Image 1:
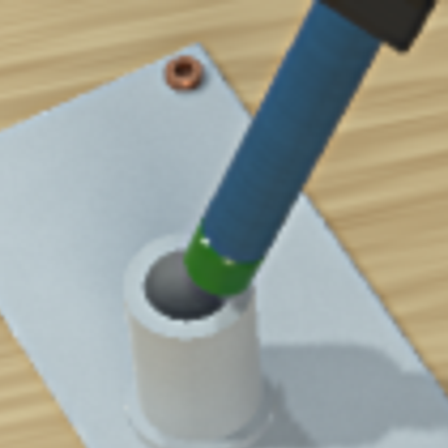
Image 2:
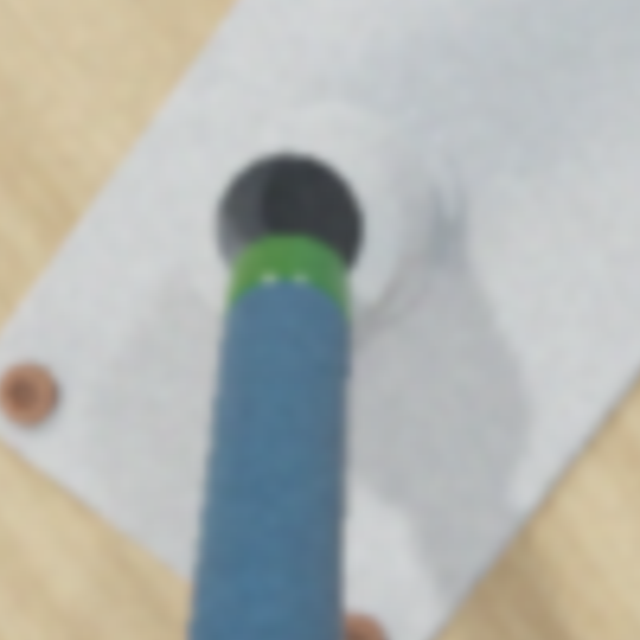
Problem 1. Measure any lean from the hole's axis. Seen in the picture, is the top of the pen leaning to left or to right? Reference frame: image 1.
right
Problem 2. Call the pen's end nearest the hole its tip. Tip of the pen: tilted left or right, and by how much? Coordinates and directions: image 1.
Left by 21°
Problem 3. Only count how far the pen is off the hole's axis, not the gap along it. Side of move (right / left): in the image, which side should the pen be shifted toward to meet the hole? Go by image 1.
Left
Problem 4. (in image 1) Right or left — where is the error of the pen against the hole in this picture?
Right
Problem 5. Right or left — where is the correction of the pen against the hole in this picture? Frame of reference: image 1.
Left
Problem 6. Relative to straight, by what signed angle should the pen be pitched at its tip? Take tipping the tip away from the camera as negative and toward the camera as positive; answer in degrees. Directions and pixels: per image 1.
+4°
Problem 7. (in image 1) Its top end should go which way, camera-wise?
Away from the camera.
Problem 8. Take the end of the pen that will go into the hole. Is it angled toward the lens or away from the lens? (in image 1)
Away from the lens
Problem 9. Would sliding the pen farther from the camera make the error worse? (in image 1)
No
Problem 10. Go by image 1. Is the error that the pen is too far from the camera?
No
